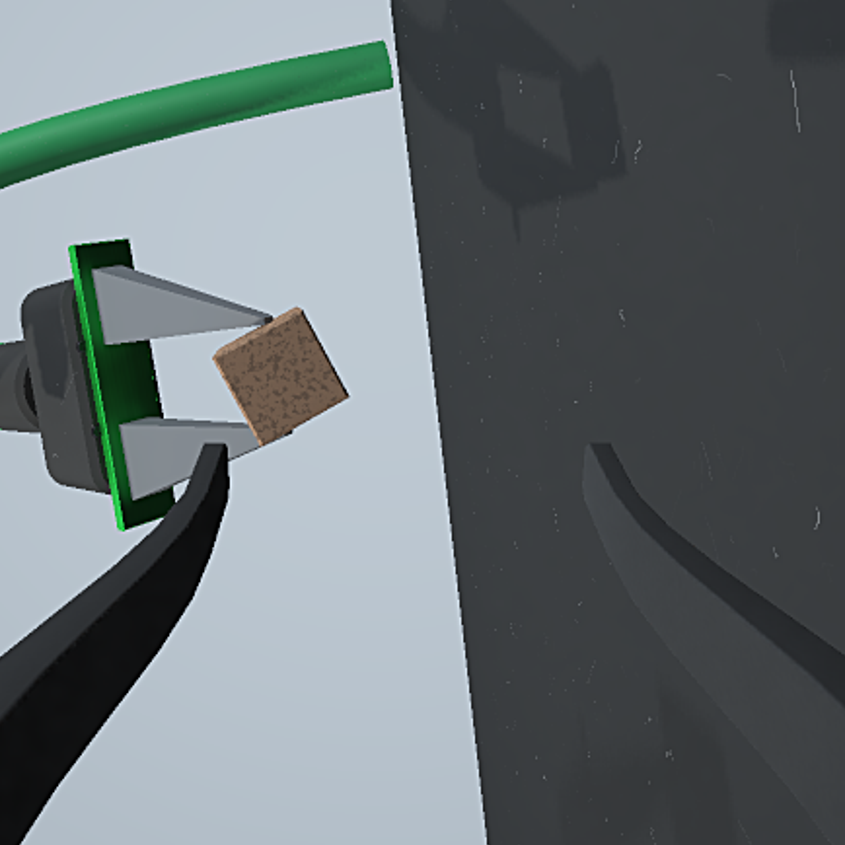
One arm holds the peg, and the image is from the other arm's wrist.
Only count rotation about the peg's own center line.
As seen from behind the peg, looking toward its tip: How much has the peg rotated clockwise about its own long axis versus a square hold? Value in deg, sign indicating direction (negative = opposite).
18.5
